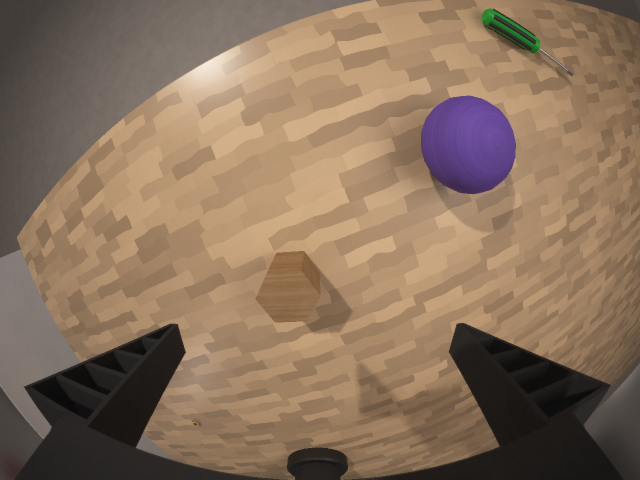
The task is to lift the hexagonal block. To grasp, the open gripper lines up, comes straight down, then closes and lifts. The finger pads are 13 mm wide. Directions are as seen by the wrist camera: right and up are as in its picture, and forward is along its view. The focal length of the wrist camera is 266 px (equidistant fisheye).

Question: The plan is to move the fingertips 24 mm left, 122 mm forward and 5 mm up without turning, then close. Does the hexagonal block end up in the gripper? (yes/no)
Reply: yes

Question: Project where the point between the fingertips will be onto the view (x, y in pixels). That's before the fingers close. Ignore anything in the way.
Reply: (289, 280)

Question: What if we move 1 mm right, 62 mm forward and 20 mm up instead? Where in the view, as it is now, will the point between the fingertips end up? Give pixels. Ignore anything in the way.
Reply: (319, 269)

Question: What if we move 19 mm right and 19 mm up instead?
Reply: (373, 294)

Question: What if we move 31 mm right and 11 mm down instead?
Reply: (402, 371)

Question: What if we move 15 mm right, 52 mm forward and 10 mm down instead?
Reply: (346, 327)

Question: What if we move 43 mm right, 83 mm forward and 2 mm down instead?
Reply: (383, 298)

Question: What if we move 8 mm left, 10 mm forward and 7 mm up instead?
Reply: (296, 320)

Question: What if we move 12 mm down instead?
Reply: (317, 377)
